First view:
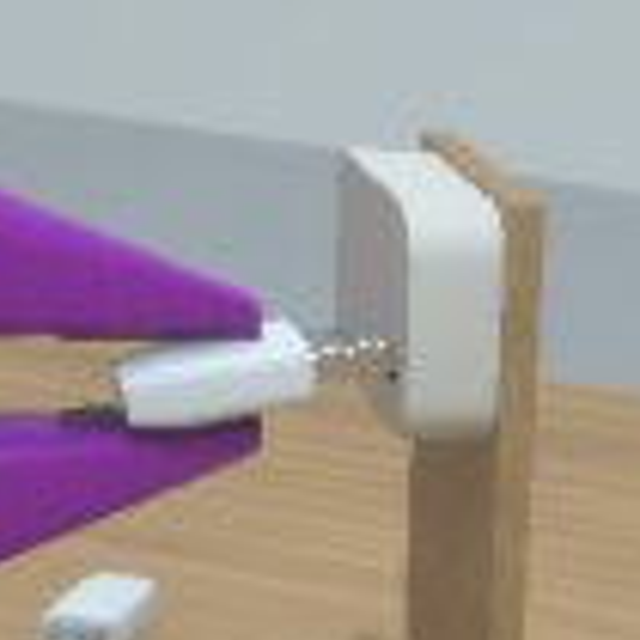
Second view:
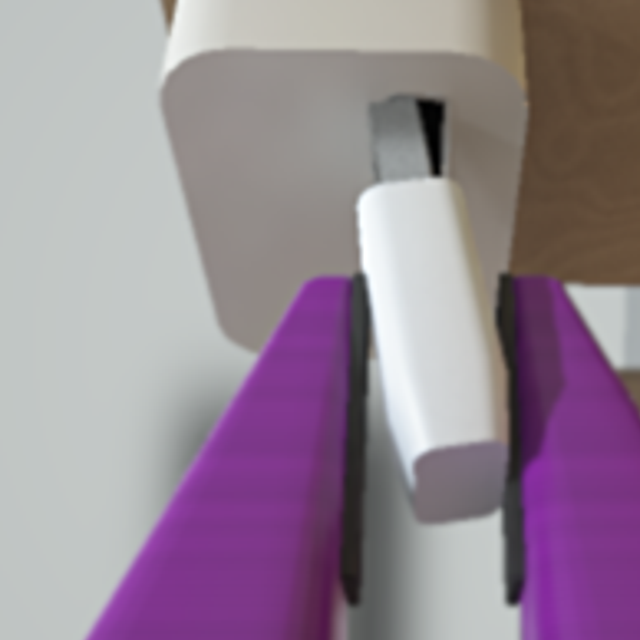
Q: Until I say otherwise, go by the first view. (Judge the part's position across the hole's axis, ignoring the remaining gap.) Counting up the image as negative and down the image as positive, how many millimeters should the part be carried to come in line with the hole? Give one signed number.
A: +2.2 mm
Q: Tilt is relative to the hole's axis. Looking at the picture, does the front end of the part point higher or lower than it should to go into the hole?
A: higher
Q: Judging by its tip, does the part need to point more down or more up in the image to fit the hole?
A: down
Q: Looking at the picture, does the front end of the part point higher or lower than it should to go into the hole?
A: higher
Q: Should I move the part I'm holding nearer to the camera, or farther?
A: I should move it farther.
